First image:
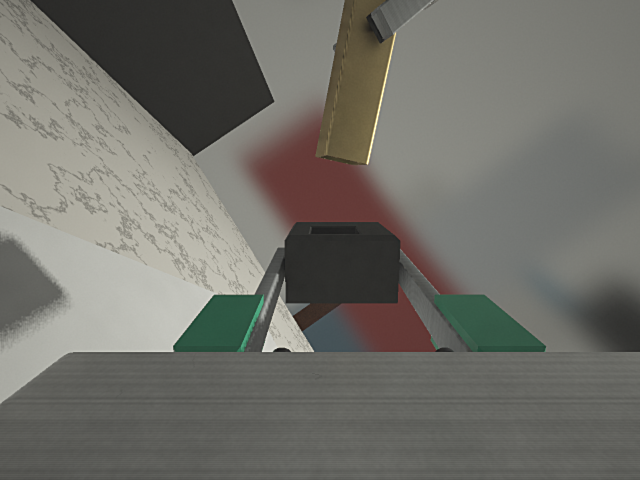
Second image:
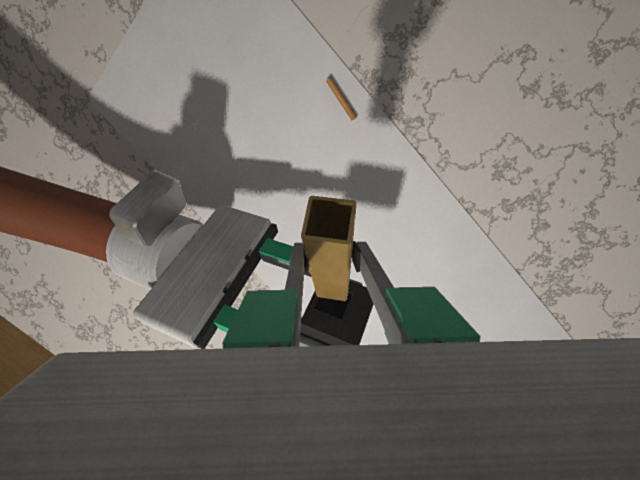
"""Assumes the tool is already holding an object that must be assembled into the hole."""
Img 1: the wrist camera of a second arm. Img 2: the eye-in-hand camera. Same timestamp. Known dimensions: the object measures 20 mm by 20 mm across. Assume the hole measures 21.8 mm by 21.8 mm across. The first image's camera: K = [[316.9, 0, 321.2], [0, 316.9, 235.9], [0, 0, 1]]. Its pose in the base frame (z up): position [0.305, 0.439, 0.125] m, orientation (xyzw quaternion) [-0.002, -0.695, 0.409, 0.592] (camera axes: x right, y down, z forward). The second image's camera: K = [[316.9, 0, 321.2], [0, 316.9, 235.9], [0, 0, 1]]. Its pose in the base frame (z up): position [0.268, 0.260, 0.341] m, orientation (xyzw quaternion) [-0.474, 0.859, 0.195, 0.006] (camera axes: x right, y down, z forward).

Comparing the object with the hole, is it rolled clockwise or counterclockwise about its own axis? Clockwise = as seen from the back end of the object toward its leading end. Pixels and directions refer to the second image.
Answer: counterclockwise
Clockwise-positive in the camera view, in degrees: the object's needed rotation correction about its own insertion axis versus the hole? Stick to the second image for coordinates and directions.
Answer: 13°
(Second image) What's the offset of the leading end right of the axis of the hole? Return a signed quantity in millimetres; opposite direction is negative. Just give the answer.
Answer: -0.6
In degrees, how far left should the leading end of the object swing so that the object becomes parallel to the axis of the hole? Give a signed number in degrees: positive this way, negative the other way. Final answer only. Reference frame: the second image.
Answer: +2
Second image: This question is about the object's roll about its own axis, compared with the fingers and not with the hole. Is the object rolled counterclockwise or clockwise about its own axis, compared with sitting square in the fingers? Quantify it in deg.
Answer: 11° clockwise
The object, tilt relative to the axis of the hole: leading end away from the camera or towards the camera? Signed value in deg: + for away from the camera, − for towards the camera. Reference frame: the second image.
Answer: +11
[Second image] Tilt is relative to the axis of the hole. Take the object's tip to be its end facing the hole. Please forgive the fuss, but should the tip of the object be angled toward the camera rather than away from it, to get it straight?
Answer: Yes
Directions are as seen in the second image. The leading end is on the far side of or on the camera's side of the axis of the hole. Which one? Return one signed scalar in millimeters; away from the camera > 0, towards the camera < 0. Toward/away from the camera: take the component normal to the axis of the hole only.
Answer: -2.5
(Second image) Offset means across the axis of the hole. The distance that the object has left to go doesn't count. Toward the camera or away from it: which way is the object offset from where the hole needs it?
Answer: Toward
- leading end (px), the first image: (340, 160)
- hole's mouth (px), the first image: (334, 229)
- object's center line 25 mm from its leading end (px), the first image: (352, 103)
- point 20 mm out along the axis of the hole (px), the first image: (334, 186)
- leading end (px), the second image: (333, 284)
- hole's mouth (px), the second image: (333, 300)
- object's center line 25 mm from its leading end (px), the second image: (332, 271)
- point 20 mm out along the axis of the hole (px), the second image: (334, 288)
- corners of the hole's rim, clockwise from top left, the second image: (325, 283), (352, 293), (341, 319), (313, 308)
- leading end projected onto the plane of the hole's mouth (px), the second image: (332, 303)
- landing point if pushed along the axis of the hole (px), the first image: (339, 229)
